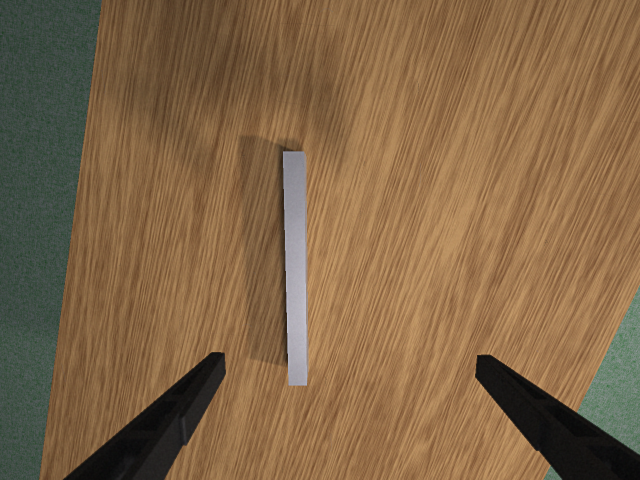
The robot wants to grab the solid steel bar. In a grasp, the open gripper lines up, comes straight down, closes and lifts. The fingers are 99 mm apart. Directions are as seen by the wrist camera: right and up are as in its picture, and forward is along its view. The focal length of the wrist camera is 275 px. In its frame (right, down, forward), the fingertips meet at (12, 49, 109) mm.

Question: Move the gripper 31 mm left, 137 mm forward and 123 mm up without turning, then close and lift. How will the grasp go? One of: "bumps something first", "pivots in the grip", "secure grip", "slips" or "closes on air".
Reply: pivots in the grip

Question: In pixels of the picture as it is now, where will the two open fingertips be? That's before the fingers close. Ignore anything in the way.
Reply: (243, 158) and (354, 157)

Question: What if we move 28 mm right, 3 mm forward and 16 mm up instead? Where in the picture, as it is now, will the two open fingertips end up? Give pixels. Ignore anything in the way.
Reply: (296, 321) and (541, 323)

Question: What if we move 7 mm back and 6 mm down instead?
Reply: (219, 387) and (485, 390)

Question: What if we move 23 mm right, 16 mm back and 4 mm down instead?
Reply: (277, 393) and (570, 397)

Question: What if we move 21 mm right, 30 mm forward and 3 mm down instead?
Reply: (287, 342) and (483, 344)
